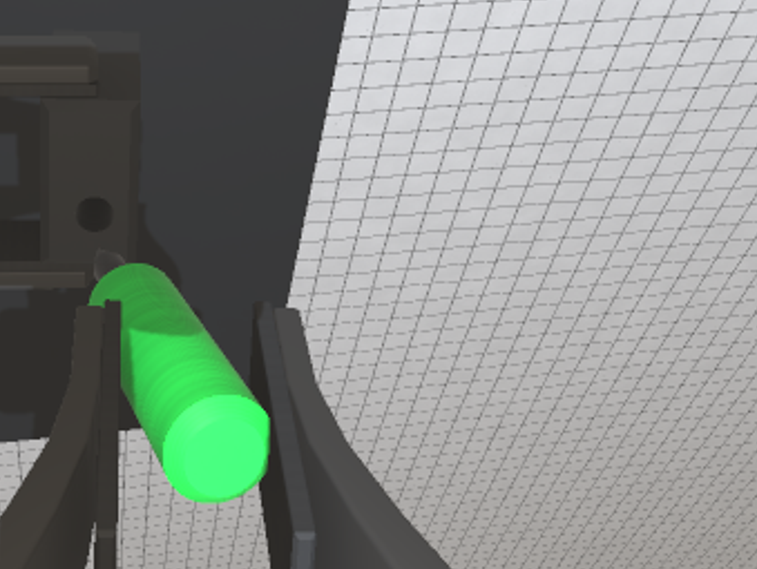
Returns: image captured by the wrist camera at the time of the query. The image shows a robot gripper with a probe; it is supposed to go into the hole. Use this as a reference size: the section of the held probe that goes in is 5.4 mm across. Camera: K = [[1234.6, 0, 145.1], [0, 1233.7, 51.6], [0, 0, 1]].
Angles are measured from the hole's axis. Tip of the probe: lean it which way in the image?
Right
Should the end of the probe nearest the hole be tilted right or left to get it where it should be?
right
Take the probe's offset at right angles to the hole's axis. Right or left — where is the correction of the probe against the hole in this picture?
Left
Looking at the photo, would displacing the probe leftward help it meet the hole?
Yes
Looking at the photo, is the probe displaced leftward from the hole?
No
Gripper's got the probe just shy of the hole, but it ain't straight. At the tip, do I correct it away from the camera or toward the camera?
Toward
